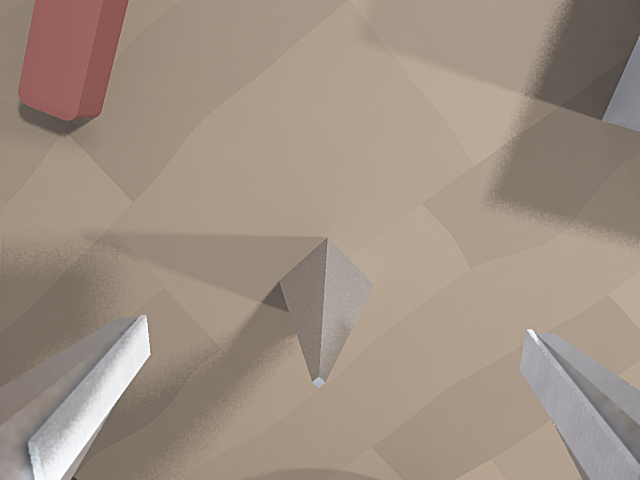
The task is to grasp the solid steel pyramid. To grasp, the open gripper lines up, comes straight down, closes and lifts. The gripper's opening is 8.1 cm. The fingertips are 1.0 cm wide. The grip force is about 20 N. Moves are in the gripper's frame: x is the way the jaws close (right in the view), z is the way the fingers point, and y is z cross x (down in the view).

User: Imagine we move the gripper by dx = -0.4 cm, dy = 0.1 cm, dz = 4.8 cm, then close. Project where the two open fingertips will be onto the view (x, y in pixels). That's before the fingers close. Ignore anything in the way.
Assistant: [196, 263] and [453, 272]

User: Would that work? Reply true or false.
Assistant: false

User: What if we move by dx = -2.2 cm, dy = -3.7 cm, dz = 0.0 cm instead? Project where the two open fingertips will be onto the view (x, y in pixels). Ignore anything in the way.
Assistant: [20, 161] and [432, 172]
